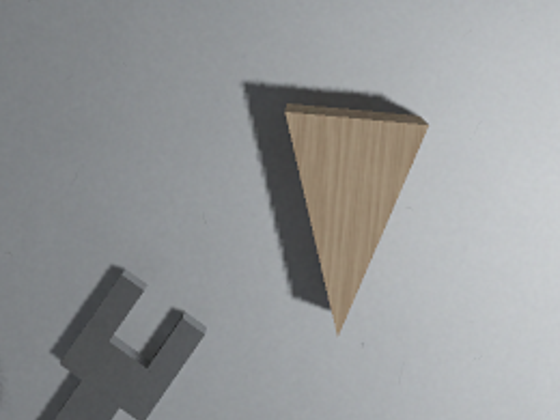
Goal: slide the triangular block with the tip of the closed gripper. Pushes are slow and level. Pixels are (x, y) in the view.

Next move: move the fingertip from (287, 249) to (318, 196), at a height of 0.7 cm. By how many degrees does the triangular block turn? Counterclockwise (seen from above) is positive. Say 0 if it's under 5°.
0
